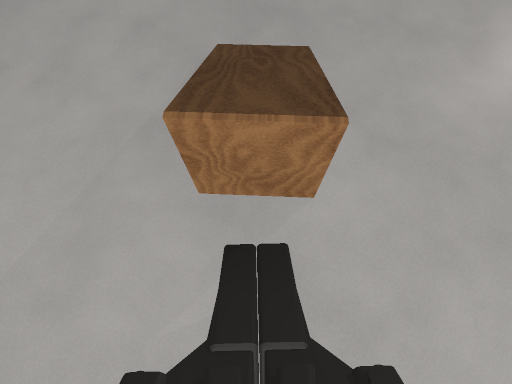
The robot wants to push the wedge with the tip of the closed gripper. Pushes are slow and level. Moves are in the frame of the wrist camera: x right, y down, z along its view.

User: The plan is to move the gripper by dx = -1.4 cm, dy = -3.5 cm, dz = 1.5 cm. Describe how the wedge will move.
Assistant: It slides, and turns clockwise by about 10° (seen from above).

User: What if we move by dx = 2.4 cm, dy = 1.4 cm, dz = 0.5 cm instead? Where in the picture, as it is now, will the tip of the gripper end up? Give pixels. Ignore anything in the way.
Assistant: (327, 309)

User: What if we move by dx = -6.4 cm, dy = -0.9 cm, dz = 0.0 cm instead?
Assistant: (61, 245)

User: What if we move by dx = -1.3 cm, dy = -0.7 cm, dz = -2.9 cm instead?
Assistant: (198, 277)

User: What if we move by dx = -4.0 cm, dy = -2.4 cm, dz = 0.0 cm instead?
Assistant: (134, 197)

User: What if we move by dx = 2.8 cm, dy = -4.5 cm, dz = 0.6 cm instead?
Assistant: (337, 138)
